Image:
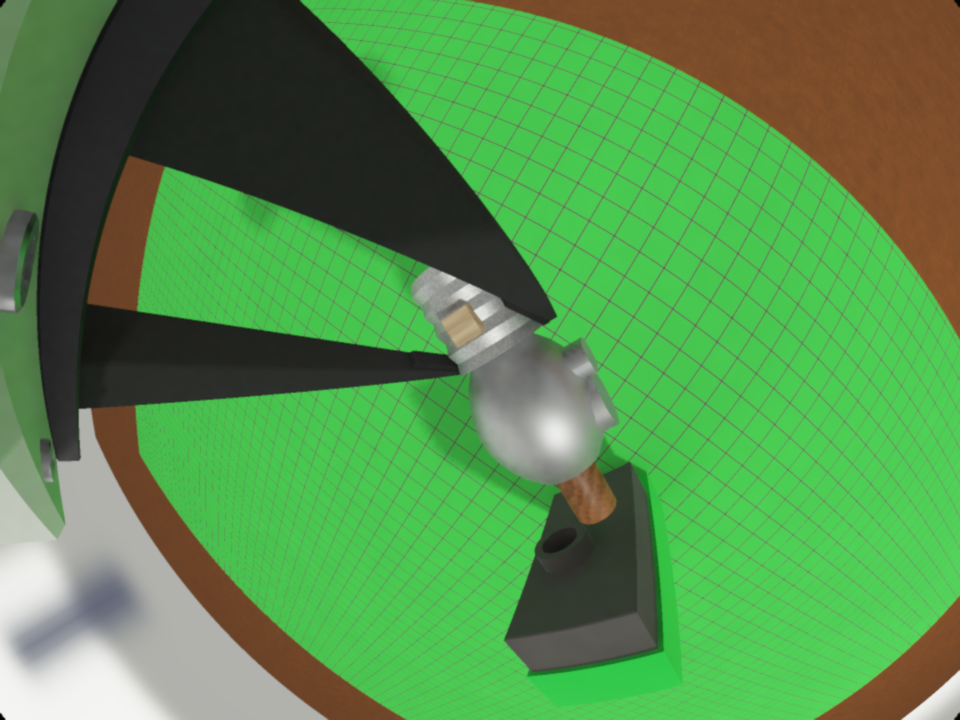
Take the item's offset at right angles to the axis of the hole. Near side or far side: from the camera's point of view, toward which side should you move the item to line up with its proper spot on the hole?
Far side
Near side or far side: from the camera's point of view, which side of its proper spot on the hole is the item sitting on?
Near side
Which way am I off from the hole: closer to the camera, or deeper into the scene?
Closer to the camera.
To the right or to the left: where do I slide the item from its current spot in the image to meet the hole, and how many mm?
To the left, 18 mm
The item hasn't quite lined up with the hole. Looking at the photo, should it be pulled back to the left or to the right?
It should be pulled back to the left.
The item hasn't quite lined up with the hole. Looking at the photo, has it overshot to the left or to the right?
It has overshot to the right.
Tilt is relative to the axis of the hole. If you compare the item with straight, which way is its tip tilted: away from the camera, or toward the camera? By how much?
Away from the camera, 3 degrees
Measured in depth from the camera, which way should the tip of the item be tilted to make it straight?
Toward the camera
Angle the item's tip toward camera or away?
toward
